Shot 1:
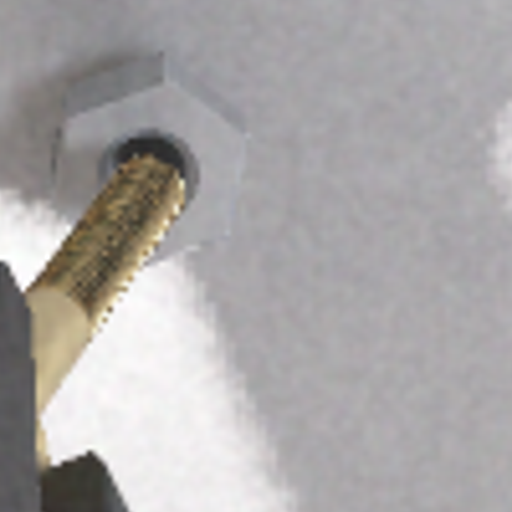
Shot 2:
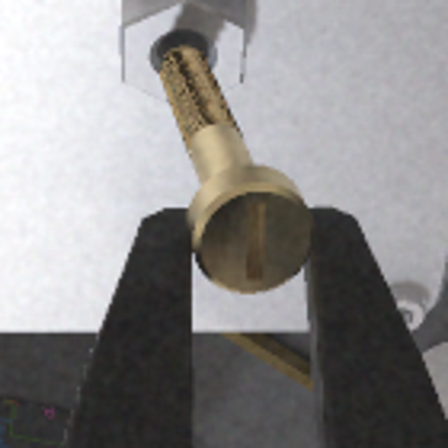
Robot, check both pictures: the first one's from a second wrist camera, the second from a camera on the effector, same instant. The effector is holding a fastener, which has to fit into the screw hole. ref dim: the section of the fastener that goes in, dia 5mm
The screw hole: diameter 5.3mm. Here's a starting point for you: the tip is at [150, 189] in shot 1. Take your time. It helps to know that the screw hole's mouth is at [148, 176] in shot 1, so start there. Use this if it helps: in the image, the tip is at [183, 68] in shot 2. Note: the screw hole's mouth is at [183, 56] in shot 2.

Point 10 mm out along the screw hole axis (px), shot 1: [153, 242]
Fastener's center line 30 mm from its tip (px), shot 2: [238, 200]

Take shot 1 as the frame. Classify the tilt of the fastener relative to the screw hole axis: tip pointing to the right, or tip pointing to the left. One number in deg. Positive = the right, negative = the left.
19
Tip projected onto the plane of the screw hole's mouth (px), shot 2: [183, 56]
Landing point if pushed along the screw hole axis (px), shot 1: [149, 177]
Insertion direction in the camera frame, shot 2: [-0.05, -0.68, 0.73]
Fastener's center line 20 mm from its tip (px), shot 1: [50, 327]
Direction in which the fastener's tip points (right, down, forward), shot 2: [-0.18, -0.42, 0.89]
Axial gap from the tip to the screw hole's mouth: 2 mm
